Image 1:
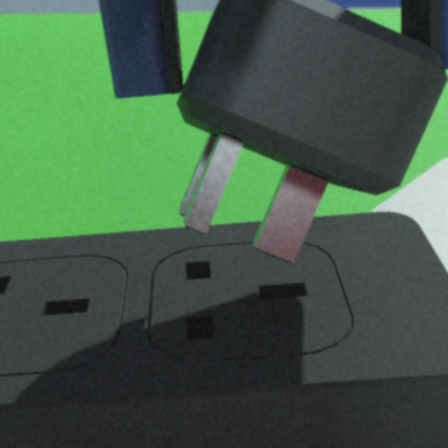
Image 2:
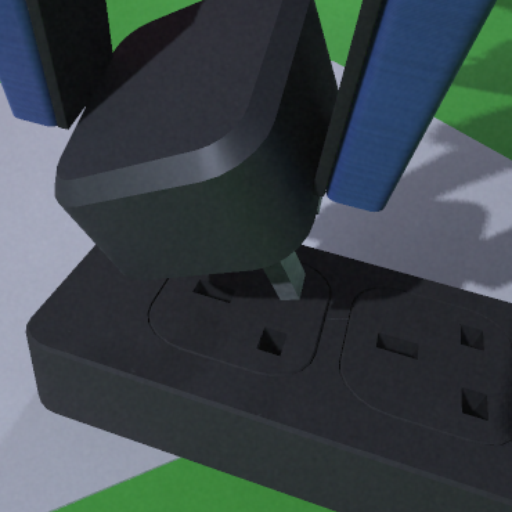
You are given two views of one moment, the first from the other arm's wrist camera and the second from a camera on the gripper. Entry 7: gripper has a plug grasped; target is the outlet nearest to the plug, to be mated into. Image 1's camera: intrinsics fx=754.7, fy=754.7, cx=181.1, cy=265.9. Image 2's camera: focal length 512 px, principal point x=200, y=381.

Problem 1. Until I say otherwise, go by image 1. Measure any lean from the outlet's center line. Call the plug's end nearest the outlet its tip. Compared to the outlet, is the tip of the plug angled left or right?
Left.
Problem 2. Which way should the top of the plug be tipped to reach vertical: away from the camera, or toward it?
toward
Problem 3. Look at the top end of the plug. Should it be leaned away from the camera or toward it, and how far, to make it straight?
Toward the camera, 23 degrees
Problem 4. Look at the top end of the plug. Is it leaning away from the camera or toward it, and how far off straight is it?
Away from the camera, 23 degrees
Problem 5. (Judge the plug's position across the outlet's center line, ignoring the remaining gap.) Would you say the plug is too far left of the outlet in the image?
Yes
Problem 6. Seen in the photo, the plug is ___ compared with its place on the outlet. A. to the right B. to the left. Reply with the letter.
B
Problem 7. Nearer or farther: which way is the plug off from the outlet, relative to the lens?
Nearer
